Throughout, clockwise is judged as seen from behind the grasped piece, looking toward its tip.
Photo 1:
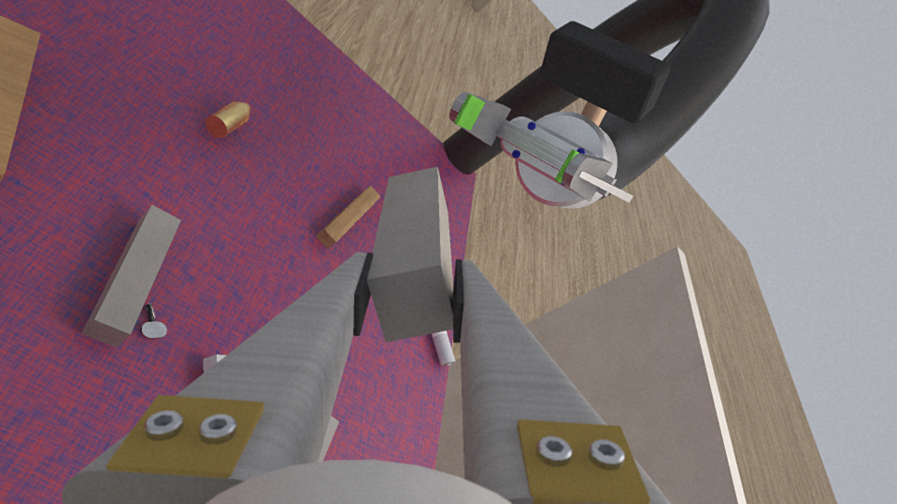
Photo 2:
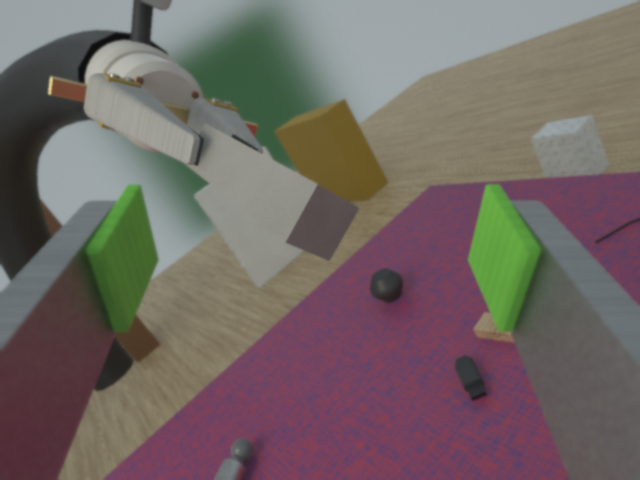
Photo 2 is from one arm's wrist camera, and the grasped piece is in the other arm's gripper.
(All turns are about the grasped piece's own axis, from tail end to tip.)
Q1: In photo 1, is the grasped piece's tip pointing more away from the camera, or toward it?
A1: Away
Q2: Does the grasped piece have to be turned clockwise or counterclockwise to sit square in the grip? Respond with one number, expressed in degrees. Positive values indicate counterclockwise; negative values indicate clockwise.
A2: -16
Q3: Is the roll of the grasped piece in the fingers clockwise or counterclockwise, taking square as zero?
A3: Counterclockwise
